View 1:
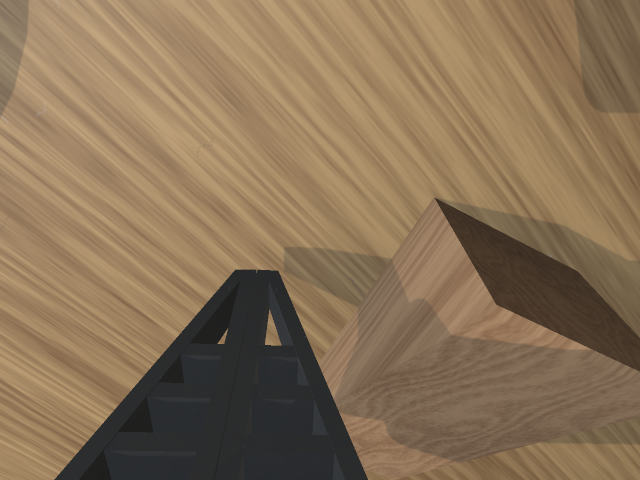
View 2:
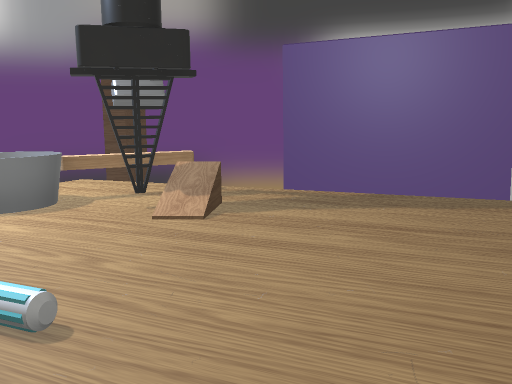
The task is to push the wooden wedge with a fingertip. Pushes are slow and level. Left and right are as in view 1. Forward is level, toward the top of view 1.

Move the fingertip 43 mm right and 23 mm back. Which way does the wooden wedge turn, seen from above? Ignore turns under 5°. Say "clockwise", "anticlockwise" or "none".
none
